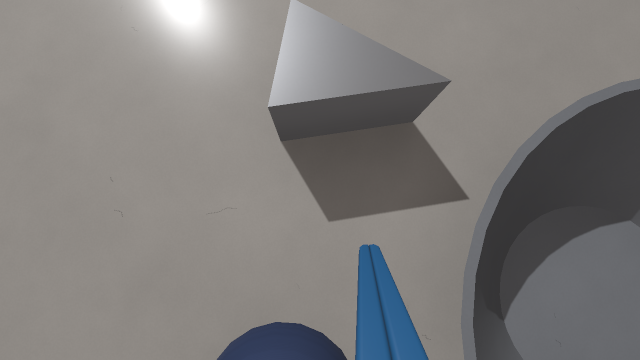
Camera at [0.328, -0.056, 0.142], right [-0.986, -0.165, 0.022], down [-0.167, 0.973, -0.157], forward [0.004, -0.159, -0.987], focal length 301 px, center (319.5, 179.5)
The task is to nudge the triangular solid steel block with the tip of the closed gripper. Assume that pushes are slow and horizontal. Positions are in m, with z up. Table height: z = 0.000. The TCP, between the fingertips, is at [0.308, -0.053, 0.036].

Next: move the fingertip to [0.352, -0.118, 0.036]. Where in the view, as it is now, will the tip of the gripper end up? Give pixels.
[278, 56]

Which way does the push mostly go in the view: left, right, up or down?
up

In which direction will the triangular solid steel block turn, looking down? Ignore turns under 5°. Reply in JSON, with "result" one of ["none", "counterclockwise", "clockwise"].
{"result": "clockwise"}

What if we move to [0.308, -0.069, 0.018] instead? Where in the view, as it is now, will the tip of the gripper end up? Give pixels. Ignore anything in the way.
[365, 205]
